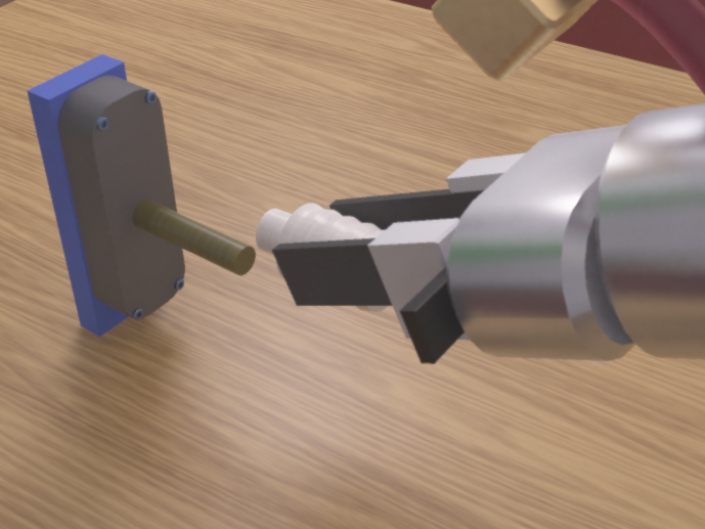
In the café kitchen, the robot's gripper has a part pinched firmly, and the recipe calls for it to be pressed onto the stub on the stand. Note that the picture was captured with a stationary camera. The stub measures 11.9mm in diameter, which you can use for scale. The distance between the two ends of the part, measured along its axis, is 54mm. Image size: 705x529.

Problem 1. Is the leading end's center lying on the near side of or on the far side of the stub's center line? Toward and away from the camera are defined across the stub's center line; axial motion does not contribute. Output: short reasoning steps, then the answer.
Leading end at (269,229), stub at (245,261)
Gap along the axis ≈ 0.5 mm
Pushed straight on, it lands at (268,229)
Its miss has a component of 7.8 px to the far side
Scale that way ≈ 1.52 px/mm
Offset = 7.8 / 1.52 = 5.1 mm
=> Far side
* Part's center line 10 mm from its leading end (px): (289,237)
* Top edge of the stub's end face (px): (251,246)
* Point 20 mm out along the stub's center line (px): (285,280)
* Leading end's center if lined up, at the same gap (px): (246,261)
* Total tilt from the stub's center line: 2°
